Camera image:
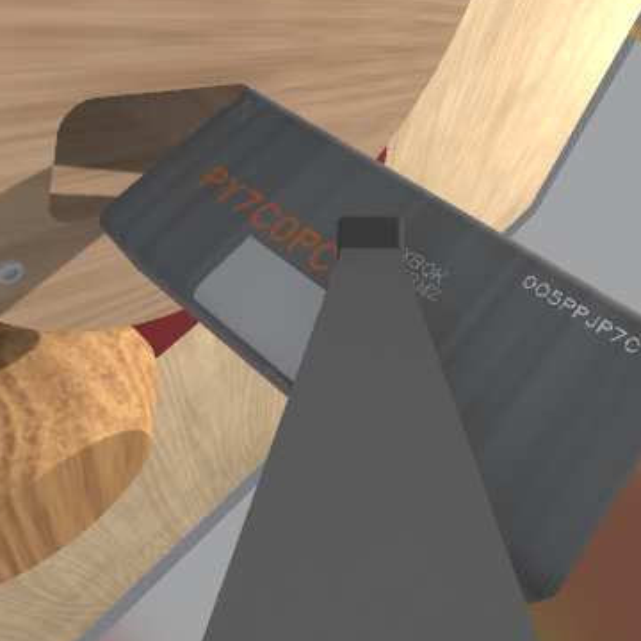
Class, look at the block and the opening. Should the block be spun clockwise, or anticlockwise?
clockwise
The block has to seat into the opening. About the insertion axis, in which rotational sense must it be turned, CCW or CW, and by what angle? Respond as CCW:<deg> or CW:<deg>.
CW:35
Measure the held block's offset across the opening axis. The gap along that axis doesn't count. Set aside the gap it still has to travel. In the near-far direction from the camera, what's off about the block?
It's too far from the camera.
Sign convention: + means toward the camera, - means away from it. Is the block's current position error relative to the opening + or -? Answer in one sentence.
The error is -.
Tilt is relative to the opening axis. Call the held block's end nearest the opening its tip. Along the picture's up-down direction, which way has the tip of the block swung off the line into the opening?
Downward
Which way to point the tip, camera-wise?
Toward the camera.
